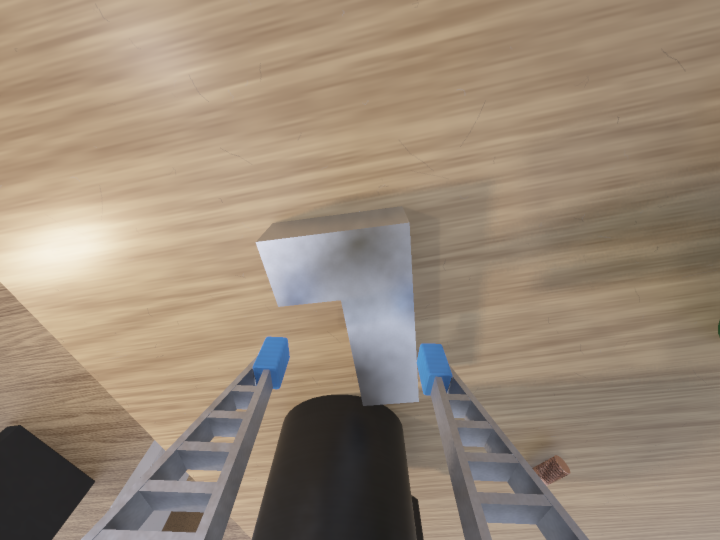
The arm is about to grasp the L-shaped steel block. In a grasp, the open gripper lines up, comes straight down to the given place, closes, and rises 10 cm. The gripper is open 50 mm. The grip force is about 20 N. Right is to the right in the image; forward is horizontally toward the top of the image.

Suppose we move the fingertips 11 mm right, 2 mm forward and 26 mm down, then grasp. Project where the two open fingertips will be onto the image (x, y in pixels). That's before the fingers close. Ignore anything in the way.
(325, 303) and (432, 307)

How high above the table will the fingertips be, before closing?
7 mm

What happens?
It's held firmly, and lifts cleanly.

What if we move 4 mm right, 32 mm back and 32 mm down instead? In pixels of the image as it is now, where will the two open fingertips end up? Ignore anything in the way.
(317, 347) and (408, 351)

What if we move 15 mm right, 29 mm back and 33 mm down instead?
(337, 343) and (428, 347)
